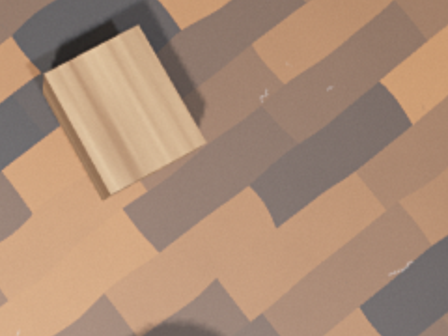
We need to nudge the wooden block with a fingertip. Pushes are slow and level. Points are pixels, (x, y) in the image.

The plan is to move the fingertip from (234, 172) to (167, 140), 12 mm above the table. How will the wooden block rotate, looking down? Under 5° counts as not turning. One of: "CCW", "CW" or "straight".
straight
